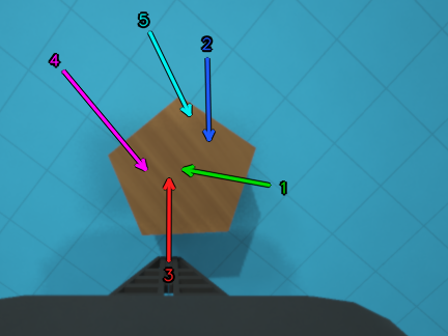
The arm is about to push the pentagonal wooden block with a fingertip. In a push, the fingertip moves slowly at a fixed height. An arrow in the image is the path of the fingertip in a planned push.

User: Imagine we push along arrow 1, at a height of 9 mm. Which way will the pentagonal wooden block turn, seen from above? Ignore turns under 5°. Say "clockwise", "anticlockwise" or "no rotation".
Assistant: no rotation
